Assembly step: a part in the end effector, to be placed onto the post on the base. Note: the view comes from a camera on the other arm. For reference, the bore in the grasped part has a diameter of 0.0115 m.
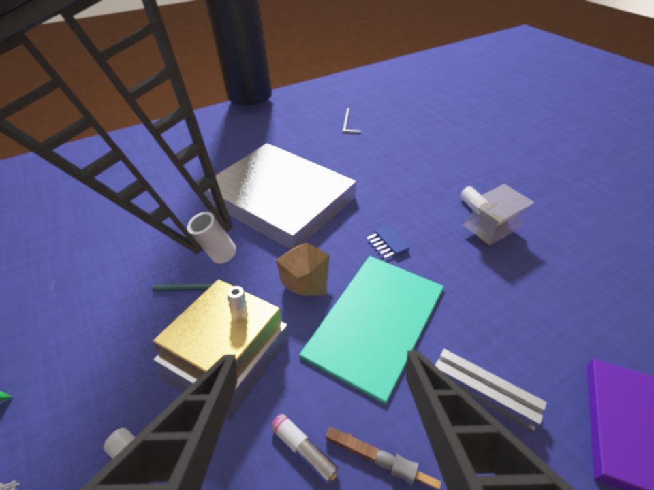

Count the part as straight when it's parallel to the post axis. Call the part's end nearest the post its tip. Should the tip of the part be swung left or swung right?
It should be swung left.

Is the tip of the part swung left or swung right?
It's swung right.

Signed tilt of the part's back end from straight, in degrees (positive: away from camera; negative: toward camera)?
-6°

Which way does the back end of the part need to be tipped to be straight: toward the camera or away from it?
The back end needs to be tipped away from the camera.

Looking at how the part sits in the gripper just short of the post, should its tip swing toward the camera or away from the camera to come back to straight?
Its tip should swing 6° toward the camera.

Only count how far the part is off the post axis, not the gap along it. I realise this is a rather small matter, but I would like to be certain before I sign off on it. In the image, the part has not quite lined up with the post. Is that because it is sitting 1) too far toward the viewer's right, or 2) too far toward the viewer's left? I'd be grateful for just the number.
2
